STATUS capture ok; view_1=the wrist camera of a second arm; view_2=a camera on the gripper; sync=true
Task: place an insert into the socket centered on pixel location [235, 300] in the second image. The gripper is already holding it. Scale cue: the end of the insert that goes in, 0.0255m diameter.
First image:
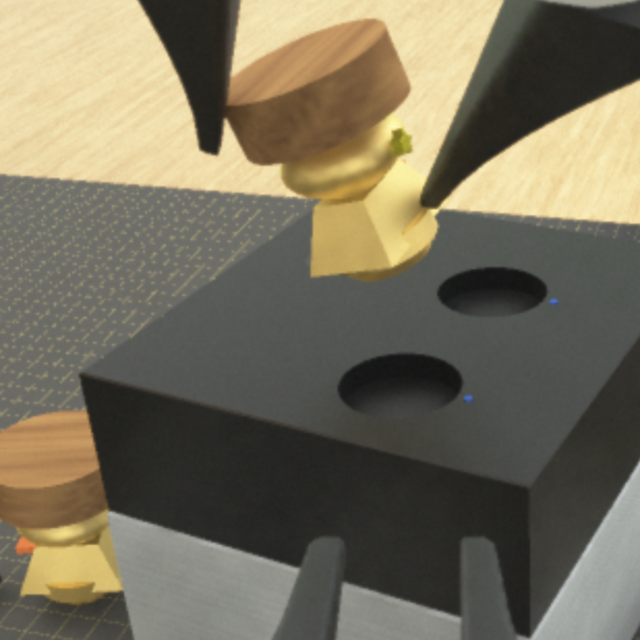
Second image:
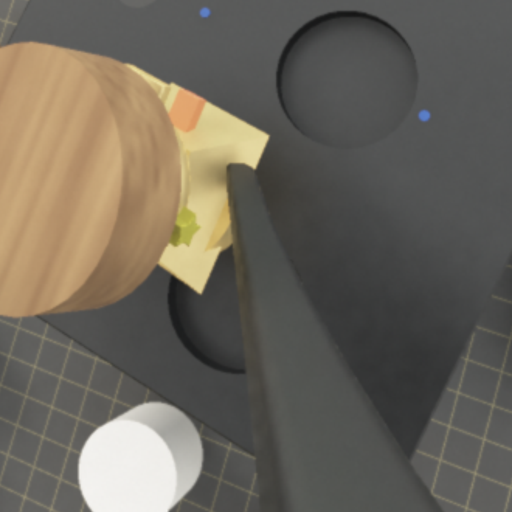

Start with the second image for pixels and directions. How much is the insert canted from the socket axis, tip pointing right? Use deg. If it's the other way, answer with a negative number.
19

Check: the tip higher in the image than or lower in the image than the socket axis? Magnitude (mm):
21.6 mm higher
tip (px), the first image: [392, 259]
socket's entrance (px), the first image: [400, 384]
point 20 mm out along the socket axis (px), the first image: [394, 304]
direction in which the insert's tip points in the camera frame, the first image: [0.36, 0.80, 0.49]
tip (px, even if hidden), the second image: [205, 186]
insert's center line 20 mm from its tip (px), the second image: [139, 182]
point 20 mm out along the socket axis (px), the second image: [211, 308]
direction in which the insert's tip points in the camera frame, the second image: [0.60, 0.15, 0.78]
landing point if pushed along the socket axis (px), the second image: [229, 190]
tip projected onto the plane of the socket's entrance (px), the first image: [397, 337]
